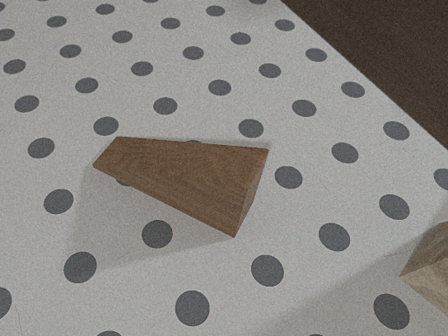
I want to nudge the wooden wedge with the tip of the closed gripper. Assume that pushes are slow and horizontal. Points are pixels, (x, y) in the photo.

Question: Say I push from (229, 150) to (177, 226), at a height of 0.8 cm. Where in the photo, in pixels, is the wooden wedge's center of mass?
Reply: (191, 178)

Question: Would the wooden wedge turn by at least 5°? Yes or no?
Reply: Yes
